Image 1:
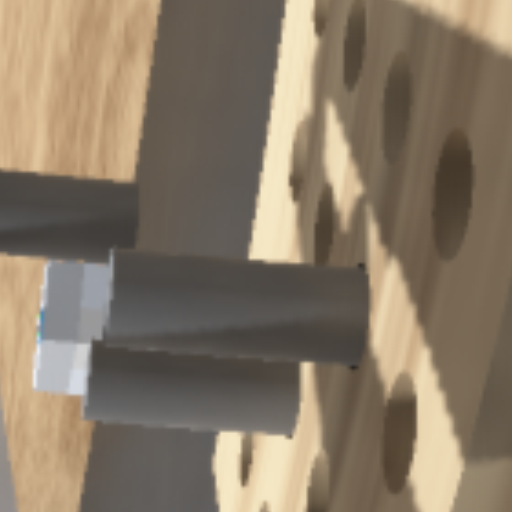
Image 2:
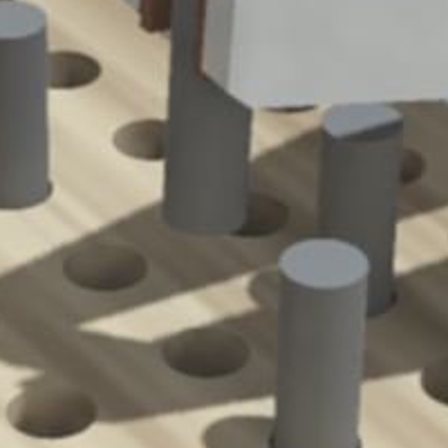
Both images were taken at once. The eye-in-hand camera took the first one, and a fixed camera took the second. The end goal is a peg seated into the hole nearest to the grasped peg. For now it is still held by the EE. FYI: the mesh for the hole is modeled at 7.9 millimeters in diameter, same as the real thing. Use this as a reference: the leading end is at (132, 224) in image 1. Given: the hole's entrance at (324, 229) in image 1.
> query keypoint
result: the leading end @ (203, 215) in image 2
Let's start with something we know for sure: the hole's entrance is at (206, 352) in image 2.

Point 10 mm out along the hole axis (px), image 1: (207, 219)
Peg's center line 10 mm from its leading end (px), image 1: (15, 213)
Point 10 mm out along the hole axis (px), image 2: (208, 257)
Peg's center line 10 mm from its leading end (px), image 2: (209, 110)
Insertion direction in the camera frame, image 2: [0.00, 0.82, 0.58]
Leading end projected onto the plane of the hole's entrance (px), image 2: (200, 369)
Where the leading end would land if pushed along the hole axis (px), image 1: (317, 240)
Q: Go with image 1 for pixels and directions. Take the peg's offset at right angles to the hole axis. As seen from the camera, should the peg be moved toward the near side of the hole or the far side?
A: near
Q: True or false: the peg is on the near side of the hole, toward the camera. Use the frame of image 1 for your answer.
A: False
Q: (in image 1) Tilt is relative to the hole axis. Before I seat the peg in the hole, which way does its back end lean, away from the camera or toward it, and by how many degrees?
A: Toward the camera, by 4 degrees.
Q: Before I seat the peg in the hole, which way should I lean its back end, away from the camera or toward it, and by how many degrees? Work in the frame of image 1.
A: Away from the camera, by 4 degrees.
